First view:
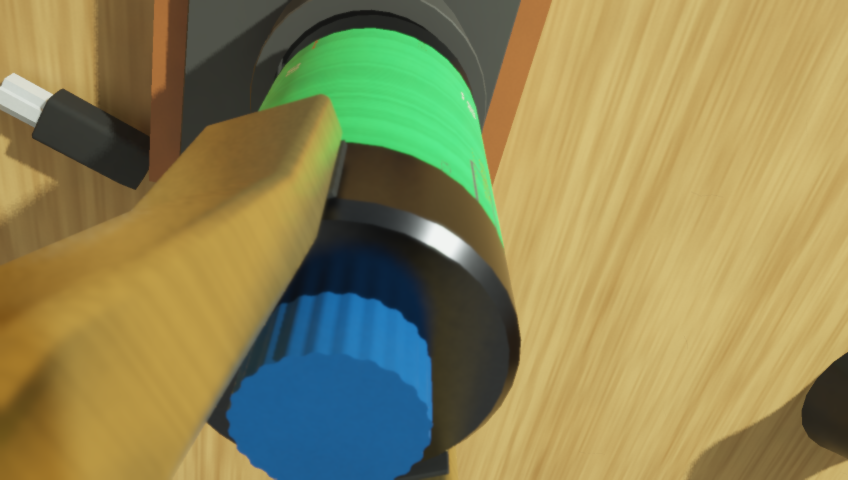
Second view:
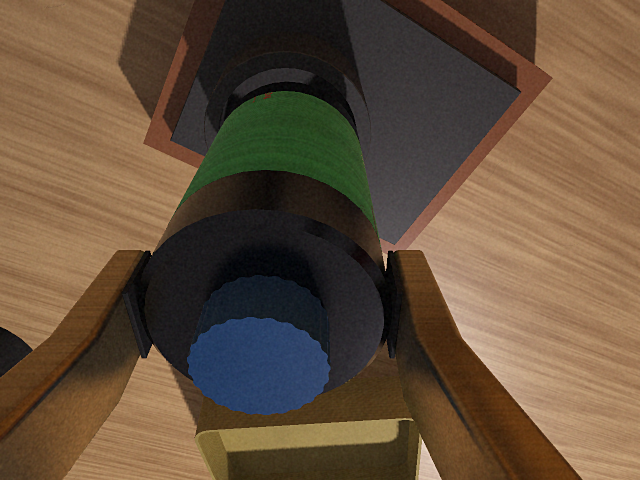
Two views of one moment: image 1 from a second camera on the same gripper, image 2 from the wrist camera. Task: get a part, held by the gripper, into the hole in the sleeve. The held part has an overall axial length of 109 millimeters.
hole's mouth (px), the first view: (369, 110)
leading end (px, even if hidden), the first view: (374, 115)
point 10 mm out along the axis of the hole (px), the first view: (369, 123)
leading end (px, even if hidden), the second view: (290, 151)
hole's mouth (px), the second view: (288, 138)
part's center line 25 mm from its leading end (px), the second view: (286, 179)
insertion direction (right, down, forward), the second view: [-0.02, -0.60, 0.80]
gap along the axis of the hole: 8.1 mm
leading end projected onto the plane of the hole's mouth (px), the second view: (291, 142)
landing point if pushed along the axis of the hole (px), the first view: (374, 105)
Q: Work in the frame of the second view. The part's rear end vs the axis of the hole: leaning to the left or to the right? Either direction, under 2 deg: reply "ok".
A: ok
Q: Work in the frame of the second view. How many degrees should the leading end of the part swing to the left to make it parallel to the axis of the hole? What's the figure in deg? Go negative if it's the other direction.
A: +1
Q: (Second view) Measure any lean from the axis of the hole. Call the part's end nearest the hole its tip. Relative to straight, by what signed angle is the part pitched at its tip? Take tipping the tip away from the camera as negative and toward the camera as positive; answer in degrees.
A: -4°
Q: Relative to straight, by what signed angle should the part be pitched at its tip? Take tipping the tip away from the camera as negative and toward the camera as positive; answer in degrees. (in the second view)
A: +4°
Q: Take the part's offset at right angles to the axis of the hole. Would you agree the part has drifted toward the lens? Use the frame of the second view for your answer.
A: No
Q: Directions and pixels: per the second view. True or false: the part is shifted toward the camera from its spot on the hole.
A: False
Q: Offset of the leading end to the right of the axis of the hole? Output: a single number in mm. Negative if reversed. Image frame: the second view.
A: +1.3
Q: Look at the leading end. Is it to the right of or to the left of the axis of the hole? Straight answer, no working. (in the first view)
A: right
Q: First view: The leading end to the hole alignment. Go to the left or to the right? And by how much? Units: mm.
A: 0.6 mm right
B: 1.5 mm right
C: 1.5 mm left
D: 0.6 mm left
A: C
